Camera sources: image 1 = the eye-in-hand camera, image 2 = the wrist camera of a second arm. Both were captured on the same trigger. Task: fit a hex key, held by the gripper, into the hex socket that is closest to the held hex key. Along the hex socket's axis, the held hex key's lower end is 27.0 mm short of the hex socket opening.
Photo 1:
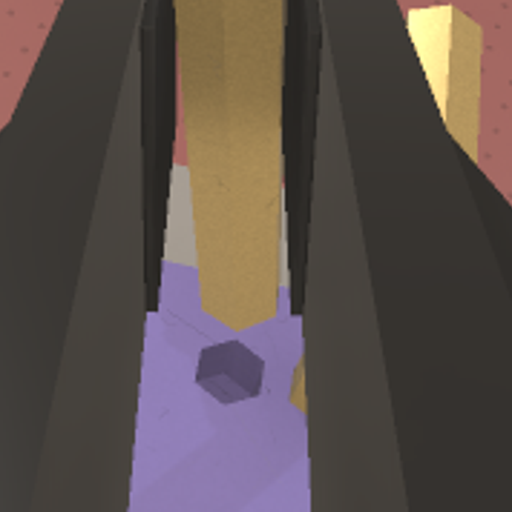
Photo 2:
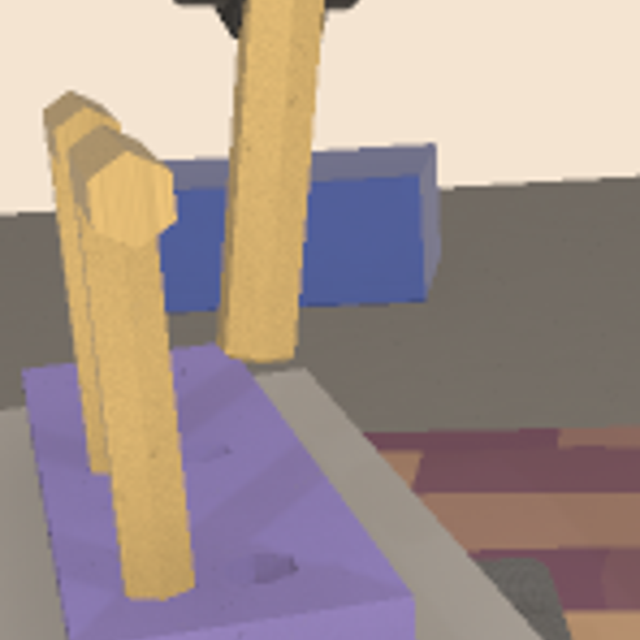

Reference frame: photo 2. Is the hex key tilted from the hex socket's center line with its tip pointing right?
no
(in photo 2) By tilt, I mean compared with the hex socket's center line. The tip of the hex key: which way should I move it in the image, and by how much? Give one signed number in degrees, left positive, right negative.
-9°
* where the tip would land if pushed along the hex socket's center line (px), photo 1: [210, 387]
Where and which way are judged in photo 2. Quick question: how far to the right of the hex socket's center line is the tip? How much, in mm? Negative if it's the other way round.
+1.7
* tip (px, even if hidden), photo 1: [241, 296]
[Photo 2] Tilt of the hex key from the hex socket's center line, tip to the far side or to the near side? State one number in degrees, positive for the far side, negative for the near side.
-3
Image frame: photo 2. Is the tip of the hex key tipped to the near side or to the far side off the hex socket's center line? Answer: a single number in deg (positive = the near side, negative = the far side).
+3
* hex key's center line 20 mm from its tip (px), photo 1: [238, 205]
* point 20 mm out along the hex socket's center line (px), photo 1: [254, 306]
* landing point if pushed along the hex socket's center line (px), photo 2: [272, 557]
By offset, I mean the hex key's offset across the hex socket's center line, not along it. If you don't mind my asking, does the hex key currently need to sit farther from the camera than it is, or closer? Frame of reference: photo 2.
closer
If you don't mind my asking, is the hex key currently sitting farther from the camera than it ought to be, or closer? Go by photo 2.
farther
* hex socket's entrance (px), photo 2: [260, 568]
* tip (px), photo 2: [254, 355]
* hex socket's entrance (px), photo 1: [230, 371]
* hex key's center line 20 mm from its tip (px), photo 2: [267, 190]
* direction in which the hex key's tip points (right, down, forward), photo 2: [-0.07, 0.95, 0.29]
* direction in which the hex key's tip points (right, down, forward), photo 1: [0.01, 0.66, 0.75]
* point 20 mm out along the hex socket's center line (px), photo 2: [246, 418]
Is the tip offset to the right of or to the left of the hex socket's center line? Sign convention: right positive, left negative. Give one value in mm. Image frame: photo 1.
-1.8
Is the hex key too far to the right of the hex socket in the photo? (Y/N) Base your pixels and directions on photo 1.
N
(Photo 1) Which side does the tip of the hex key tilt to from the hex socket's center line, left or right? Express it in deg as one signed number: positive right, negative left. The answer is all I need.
+9
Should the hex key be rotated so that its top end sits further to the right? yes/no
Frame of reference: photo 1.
yes
